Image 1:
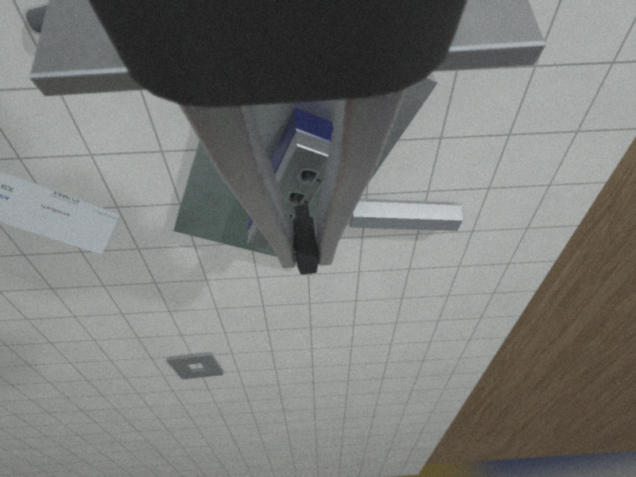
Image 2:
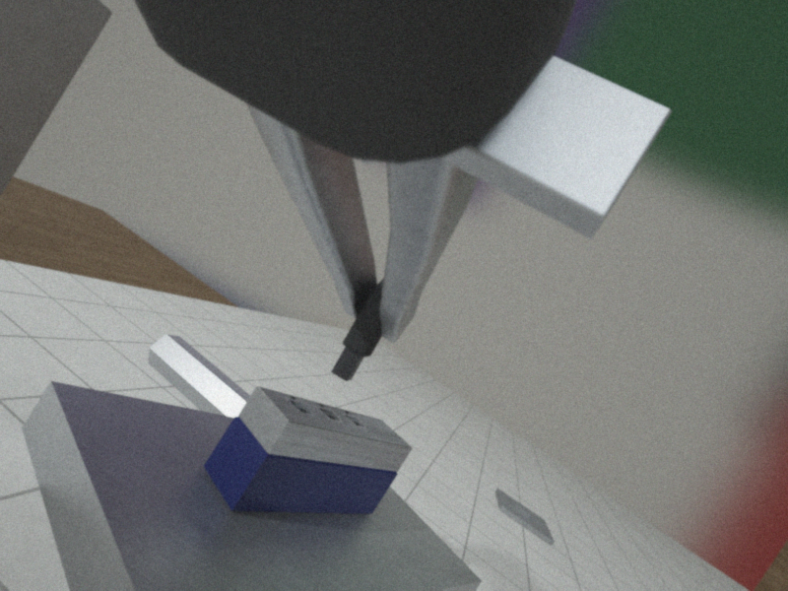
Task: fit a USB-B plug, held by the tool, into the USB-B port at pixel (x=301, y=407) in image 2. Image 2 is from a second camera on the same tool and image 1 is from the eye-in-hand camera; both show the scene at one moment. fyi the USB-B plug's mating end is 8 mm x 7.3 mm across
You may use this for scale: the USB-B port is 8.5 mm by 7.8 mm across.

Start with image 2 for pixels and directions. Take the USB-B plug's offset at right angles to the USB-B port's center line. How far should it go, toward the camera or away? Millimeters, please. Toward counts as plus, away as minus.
+7.7 mm

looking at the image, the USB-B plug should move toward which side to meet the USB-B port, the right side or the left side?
the left side

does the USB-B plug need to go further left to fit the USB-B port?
yes

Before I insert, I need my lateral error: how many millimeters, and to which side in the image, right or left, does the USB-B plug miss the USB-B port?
6.6 mm, right

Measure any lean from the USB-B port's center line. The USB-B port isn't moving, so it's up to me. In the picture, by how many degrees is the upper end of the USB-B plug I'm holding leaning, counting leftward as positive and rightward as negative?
3°

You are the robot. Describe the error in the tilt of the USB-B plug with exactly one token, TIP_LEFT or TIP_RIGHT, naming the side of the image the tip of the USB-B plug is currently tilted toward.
TIP_RIGHT

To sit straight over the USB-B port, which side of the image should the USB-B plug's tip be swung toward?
Left
